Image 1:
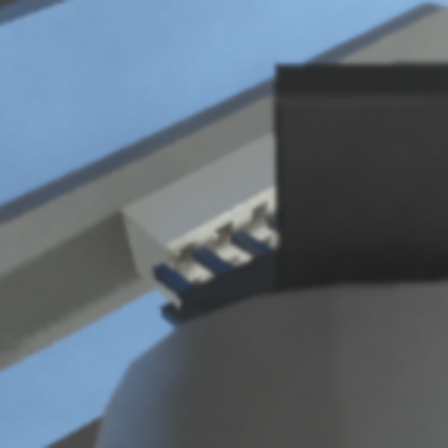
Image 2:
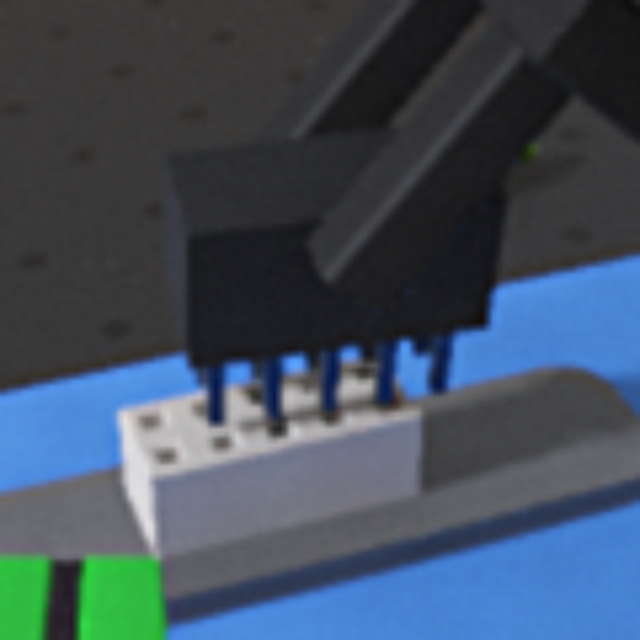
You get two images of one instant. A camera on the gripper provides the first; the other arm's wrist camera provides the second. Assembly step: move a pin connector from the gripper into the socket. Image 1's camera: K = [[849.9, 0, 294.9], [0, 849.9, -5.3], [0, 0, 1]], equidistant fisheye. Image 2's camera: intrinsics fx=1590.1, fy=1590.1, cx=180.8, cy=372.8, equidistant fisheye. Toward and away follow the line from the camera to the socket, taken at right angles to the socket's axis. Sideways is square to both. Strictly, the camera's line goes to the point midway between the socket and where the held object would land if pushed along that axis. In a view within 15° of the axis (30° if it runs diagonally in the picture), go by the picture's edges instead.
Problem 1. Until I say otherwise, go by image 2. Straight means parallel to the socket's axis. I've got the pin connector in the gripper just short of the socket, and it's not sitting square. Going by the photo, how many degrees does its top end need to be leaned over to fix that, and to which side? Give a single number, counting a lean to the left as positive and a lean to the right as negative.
2°

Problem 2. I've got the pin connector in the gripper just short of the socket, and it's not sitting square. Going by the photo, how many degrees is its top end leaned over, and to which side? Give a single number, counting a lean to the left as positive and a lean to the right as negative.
-2°

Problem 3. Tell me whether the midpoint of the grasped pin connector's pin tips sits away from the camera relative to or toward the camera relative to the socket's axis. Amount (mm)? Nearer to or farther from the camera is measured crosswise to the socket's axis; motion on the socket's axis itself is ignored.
2.5 mm away

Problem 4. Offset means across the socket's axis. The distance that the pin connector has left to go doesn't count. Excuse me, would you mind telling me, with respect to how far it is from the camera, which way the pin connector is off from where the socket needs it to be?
Too far from the camera

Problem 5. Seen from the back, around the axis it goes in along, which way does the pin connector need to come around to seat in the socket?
Counterclockwise

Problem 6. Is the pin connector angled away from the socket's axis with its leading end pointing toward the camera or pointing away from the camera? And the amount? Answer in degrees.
7° away

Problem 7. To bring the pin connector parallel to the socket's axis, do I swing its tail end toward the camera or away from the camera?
away
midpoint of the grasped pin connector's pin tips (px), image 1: x=238, y=256
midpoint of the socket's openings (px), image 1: x=262, y=230
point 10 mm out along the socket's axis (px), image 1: x=297, y=255
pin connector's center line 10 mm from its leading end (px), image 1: x=272, y=276
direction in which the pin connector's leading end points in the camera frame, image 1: [-0.63, -0.12, 0.77]
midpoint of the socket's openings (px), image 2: x=270, y=411
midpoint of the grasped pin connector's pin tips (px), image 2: x=320, y=384
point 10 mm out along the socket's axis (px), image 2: x=269, y=353
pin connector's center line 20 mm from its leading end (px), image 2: x=327, y=276
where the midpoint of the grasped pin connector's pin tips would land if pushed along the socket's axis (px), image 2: x=320, y=399
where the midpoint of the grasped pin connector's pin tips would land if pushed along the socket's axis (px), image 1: x=229, y=249

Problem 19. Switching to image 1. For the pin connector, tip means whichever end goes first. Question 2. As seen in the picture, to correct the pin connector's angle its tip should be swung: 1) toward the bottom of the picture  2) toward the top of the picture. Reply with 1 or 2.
2

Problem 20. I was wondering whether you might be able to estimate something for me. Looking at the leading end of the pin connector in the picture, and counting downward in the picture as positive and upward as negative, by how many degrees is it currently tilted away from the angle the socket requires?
+4°
